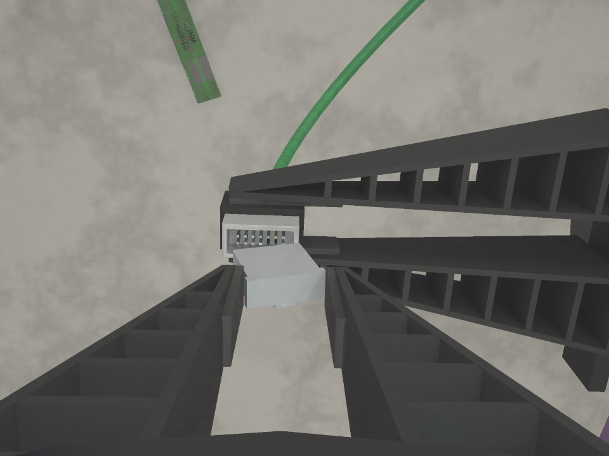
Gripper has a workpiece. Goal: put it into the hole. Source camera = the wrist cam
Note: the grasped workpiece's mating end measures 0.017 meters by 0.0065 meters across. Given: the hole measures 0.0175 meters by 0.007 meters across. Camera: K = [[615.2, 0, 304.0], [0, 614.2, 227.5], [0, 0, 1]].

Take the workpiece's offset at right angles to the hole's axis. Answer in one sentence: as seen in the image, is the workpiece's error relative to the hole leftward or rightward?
Its error is rightward.
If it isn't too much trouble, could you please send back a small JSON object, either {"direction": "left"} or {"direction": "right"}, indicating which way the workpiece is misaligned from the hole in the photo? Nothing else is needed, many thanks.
{"direction": "right"}
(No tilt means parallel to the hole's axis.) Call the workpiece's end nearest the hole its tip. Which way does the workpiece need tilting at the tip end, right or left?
Right
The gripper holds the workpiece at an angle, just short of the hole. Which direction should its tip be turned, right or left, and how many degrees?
Right, 18 degrees
